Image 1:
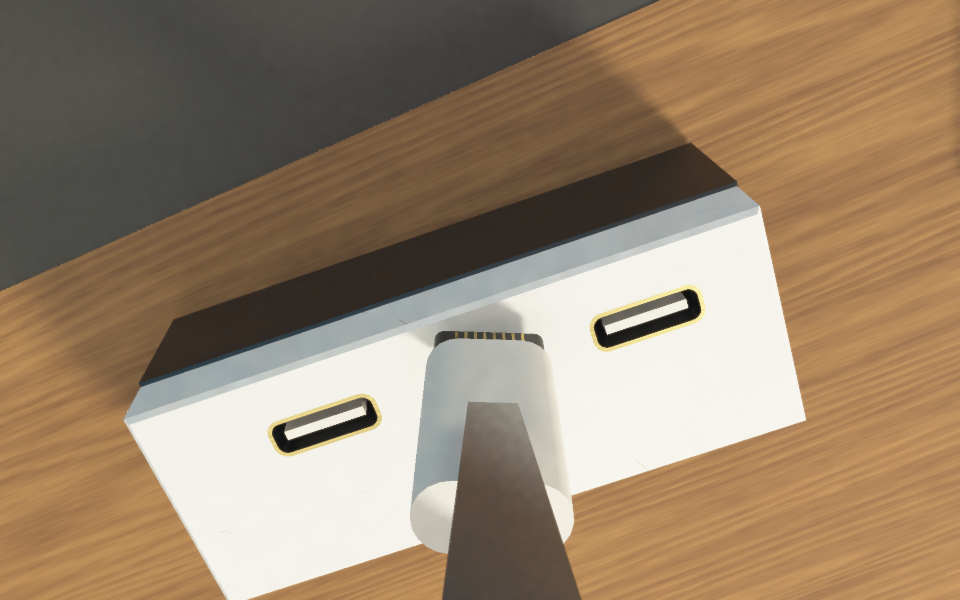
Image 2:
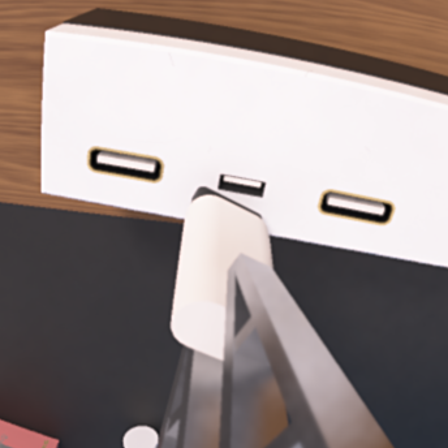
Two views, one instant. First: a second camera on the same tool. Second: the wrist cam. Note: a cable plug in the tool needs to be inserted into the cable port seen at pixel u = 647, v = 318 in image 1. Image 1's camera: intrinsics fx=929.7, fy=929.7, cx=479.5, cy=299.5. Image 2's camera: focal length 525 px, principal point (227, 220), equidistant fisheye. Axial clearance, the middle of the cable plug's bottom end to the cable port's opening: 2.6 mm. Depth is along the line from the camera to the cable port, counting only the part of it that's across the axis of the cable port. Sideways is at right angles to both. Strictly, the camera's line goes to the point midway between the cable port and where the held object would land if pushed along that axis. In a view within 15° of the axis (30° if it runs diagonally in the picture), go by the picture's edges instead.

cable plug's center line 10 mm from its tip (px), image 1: (489, 374)
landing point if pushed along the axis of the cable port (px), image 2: (228, 204)
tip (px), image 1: (488, 346)
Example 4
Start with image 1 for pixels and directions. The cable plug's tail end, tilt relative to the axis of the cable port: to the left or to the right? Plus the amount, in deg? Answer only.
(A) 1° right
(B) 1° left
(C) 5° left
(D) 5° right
C
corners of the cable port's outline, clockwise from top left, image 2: (90, 147), (162, 159), (159, 181), (89, 169)
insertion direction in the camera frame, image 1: [-0.08, -0.39, 0.92]
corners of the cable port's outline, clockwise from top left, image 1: (591, 320), (695, 286), (703, 316), (600, 350)
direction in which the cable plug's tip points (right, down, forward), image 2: [0.00, -0.50, 0.86]
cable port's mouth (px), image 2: (124, 164)
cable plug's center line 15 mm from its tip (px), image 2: (227, 239)
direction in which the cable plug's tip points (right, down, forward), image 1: [0.00, -0.42, 0.91]
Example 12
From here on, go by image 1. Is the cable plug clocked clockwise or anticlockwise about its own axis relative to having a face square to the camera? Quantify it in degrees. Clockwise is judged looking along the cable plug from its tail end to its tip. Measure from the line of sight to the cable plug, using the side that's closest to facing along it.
clockwise, 3°
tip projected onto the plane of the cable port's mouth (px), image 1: (487, 340)
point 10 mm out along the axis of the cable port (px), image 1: (661, 342)
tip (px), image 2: (227, 208)
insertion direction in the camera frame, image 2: [0.08, -0.49, 0.87]
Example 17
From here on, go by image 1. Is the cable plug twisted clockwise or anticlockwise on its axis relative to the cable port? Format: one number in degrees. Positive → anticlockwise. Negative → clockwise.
-20
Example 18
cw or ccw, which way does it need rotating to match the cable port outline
ccw
